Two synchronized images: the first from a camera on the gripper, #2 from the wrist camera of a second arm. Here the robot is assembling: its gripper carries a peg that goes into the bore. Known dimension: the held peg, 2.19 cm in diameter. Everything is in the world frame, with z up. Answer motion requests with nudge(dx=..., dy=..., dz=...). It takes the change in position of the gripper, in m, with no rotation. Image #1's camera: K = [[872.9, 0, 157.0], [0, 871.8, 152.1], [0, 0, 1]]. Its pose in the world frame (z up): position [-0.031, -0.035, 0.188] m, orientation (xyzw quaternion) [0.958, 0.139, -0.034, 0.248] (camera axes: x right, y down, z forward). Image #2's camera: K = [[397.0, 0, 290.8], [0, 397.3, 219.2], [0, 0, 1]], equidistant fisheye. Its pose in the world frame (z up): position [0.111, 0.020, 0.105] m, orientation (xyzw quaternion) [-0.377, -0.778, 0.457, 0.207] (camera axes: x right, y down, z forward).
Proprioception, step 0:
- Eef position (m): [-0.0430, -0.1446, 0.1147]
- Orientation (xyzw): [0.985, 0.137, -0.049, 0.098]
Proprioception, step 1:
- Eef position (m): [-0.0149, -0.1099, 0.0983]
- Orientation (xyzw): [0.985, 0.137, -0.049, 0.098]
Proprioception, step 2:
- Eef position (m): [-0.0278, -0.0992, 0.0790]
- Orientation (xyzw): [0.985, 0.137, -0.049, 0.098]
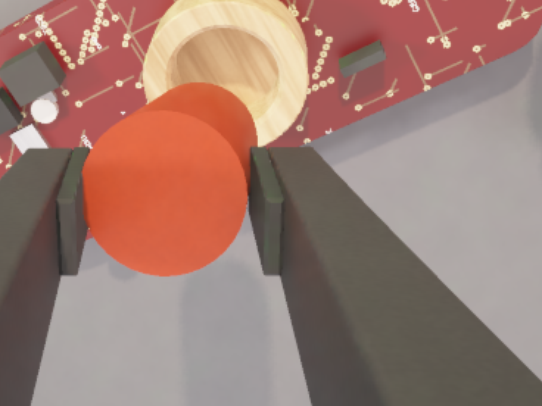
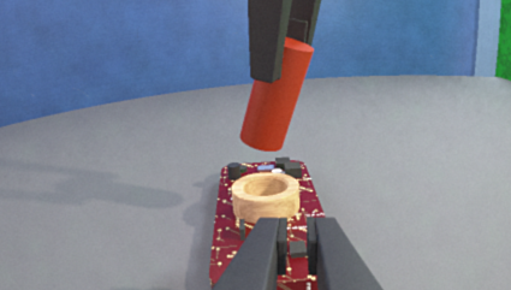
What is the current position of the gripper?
[-0.0278, -0.0992, 0.0790]

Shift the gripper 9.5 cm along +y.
nudge(dx=0.0000, dy=0.0950, dz=0.0000)

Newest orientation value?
[0.985, 0.137, -0.049, 0.098]
